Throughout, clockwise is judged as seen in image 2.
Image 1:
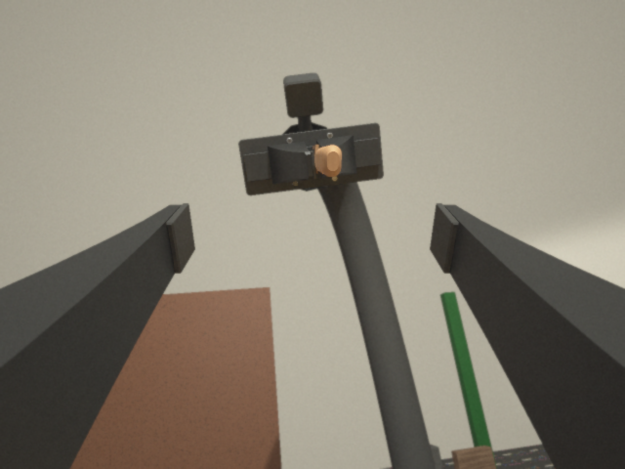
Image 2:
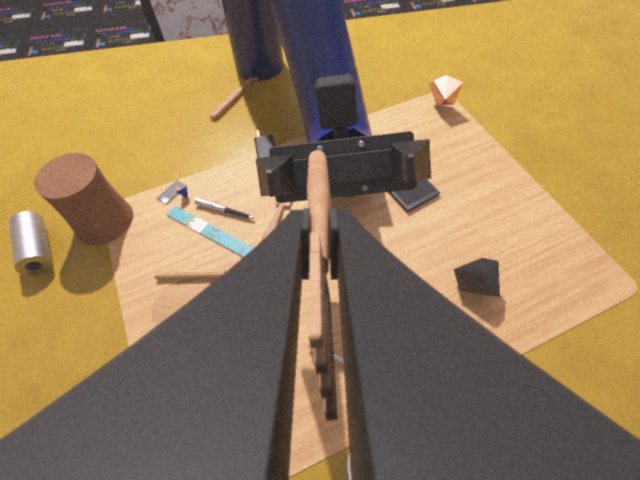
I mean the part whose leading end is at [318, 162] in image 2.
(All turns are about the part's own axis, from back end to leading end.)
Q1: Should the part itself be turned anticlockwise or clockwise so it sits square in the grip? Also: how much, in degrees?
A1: clockwise, 9°
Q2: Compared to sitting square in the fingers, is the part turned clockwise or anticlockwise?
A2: anticlockwise
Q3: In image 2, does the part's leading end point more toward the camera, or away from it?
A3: away
